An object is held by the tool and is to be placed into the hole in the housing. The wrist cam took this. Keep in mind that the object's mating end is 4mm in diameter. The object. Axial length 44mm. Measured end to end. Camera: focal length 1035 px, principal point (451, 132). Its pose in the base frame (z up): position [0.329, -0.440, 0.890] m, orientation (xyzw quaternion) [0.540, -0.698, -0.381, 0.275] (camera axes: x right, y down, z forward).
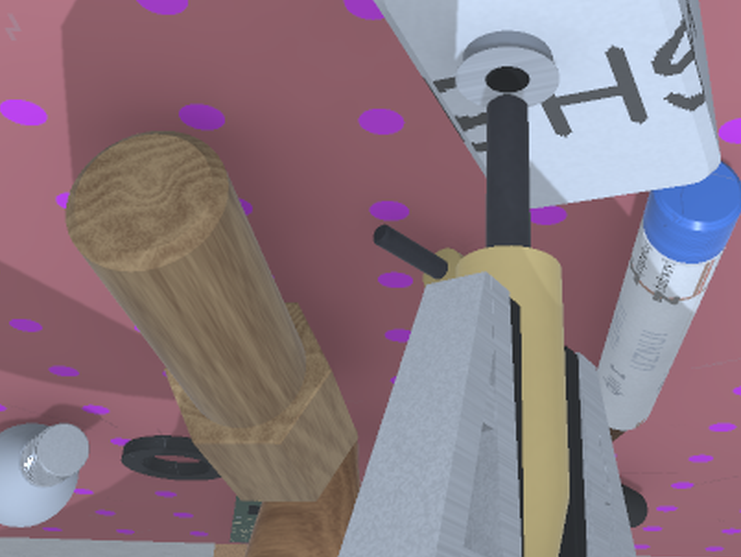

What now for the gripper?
It's lined up and straight, so push it straight in.

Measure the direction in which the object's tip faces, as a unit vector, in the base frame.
[0.00, 0.00, -1.00]

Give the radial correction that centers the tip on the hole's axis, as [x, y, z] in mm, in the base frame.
[0.0, 0.0, 0.0]

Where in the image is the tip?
(507, 102)

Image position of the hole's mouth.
(507, 79)

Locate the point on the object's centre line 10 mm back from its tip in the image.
(508, 191)

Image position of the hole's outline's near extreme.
(507, 65)

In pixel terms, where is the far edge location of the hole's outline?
(507, 92)

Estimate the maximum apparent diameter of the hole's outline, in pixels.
45 px

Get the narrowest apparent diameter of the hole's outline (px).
27 px

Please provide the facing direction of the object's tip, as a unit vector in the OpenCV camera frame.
[0.03, -0.83, 0.56]

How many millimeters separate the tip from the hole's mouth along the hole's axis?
2.8 mm

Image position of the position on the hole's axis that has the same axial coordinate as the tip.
(507, 102)

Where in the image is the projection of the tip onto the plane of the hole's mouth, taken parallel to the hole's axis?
(507, 79)
